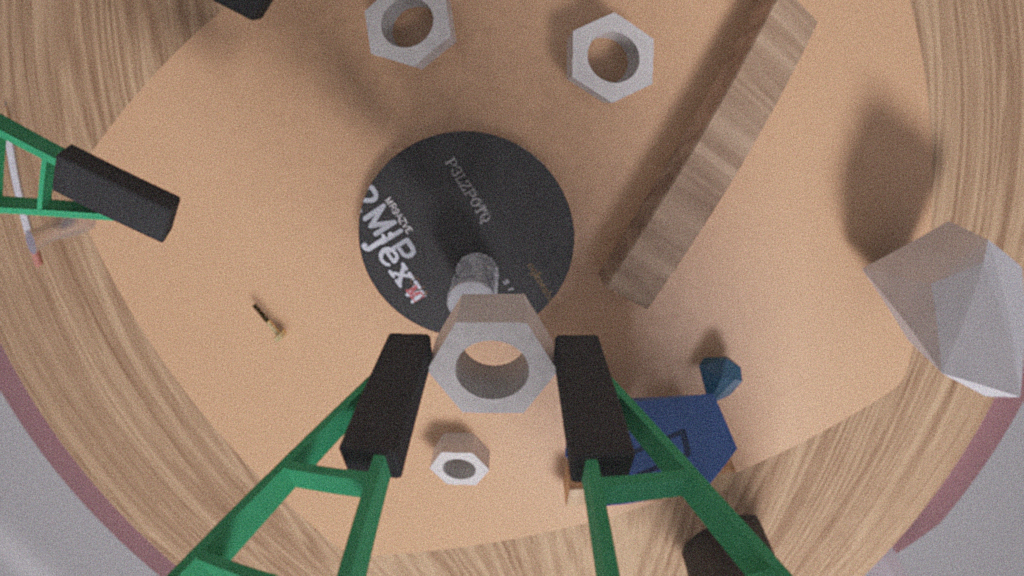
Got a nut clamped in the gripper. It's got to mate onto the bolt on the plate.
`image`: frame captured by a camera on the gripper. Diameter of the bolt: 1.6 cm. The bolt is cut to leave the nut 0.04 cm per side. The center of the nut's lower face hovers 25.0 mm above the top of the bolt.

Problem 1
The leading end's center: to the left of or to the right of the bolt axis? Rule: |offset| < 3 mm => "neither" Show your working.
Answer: Leading end at [493, 338], bolt at [471, 303]
Gap along the axis ≈ 25.0 mm
Pushed straight on, it lands at [496, 294]
Its miss has a component of 23.9 px to the right
Scale that way ≈ 3.24 px/mm
Offset = 23.9 / 3.24 = 7.4 mm
Final answer: Right
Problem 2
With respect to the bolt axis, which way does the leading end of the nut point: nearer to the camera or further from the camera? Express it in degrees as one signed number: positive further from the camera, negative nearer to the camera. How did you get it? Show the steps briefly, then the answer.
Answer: Leading end at [493, 338]
10 mm back along its center line: [492, 362]
If it were straight, that would be at [492, 362]
The difference has a component of 0.1 px nearer to the camera
At about 3.46 px/mm, that's 0.1 / 3.46 = 0.0 mm
Its back end leans asin(0.0 / 10) = 0° that way
Final answer: 0
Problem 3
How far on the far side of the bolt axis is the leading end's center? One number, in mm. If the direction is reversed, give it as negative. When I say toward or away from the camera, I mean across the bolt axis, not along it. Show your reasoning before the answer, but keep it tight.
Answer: Leading end at [493, 338], bolt at [471, 303]
Gap along the axis ≈ 25.0 mm
Pushed straight on, it lands at [496, 294]
Its miss has a component of 12.3 px nearer to the camera
Scale that way ≈ 2.87 px/mm
Offset = 12.3 / 2.87 = 4.3 mm
Final answer: -4.3
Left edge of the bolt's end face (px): [448, 300]
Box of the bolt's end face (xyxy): [448, 282, 494, 323]
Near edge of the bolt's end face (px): [473, 282]
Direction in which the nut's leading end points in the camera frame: [-0.01, -0.43, 0.90]
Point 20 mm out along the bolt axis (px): [465, 338]
